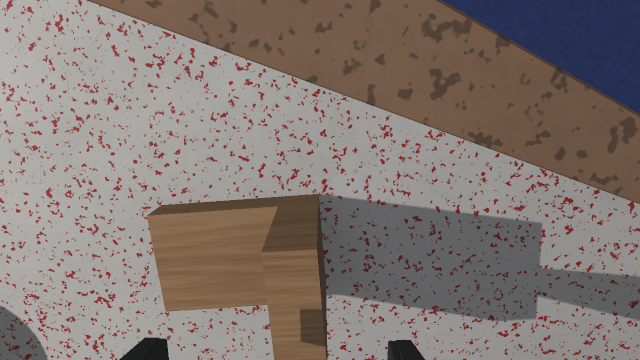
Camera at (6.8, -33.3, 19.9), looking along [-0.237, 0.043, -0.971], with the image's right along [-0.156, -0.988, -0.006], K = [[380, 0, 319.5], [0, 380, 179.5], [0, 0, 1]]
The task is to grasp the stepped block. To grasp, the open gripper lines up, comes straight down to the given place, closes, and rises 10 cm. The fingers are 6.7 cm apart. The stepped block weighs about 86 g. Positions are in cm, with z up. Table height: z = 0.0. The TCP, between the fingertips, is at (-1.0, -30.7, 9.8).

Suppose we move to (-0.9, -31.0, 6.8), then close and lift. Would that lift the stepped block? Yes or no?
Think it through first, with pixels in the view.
Open fingertips: (205, 299) and (379, 300)
Their height above the table: 6.8 cm
Way in: clear.
The fingers overlap it by 0.3 cm from their tips.
Width at the pads: 2.1 cm
Once gripped, the pads press on it head-on.
Weight: about 86 g
Center of mass: (264, 263), 1.9 cm horizontally from the middle of where it's gripped
The pads can hold that.
Answer: Yes
